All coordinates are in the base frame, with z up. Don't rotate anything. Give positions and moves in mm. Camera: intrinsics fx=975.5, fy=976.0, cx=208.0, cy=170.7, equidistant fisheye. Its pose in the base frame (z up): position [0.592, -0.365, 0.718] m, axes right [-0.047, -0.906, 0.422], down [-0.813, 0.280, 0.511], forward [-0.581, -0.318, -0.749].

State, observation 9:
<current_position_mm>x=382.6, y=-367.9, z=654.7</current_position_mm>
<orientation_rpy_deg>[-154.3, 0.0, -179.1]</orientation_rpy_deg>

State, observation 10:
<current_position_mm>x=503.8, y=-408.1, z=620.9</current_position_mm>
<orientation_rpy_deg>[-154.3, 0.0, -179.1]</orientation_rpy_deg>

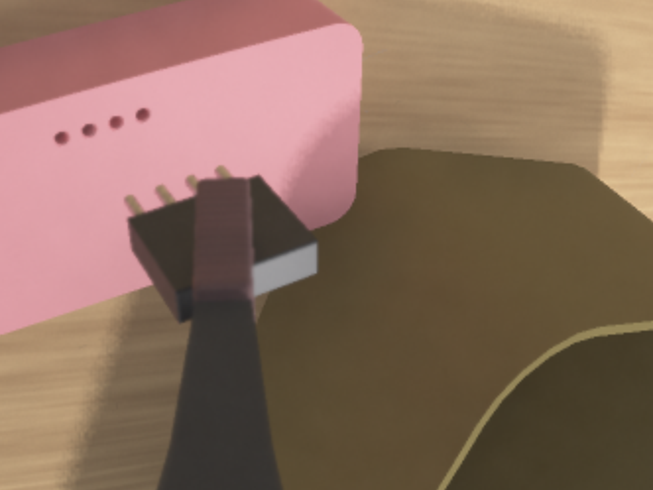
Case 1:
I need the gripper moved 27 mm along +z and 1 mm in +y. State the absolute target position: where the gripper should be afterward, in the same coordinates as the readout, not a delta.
x=503.8, y=-407.1, z=647.9

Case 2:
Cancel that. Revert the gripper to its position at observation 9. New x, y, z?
x=382.6, y=-367.9, z=654.7

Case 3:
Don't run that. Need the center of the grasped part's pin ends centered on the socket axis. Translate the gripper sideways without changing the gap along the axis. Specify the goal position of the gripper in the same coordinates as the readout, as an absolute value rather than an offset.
x=500.9, y=-405.0, z=620.9
